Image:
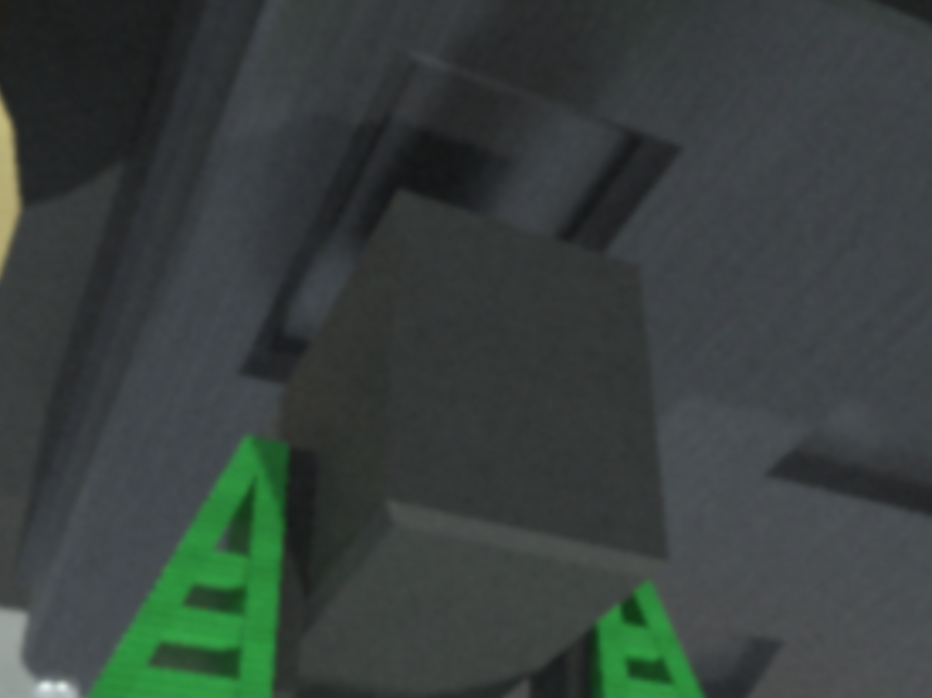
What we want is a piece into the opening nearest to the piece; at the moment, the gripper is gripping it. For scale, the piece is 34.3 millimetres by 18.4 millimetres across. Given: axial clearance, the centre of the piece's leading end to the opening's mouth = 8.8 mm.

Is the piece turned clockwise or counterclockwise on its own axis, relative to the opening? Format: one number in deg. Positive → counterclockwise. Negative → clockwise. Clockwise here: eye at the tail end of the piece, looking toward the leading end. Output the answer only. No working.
0

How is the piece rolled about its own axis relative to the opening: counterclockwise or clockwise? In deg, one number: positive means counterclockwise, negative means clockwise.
0

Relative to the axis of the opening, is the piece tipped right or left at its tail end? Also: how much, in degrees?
2 degrees left

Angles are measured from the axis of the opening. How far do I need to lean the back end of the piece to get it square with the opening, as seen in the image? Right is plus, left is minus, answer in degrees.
2°

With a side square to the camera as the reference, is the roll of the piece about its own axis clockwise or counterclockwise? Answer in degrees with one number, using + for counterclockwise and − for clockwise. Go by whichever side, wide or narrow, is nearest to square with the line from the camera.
-22

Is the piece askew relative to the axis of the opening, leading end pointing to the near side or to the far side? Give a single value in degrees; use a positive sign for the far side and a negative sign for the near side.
-2

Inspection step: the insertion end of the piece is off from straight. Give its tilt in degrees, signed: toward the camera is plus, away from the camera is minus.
2°
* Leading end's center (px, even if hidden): (427, 356)
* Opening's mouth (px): (440, 270)
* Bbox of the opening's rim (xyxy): [265, 76, 648, 413]
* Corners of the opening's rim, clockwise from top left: (413, 76), (648, 157), (460, 413), (265, 366)
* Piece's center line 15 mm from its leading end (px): (424, 522)
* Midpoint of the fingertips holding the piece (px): (429, 494)
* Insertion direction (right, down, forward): [-0.06, -0.81, 0.59]
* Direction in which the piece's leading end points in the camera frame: [-0.02, -0.83, 0.56]
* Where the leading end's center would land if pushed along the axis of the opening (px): (425, 273)
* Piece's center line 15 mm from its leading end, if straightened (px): (430, 518)
